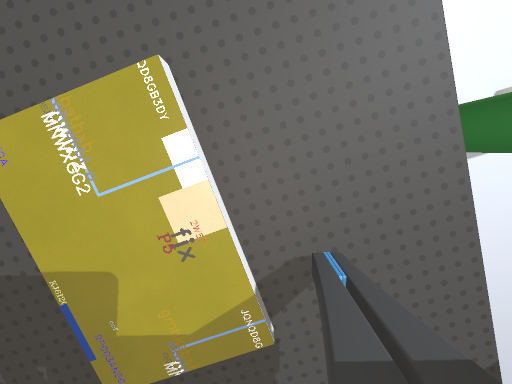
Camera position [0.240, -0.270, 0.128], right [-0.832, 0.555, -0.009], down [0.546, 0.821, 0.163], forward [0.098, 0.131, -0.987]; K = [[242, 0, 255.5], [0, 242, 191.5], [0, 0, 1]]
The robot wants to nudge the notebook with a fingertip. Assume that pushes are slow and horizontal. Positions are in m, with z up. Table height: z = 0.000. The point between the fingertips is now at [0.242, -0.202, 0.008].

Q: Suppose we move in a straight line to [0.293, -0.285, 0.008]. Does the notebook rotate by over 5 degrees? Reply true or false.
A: true

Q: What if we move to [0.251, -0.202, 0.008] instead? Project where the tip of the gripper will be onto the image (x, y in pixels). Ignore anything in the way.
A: [312, 270]

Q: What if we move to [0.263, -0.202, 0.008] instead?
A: [291, 282]

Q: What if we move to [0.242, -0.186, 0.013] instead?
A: [344, 290]
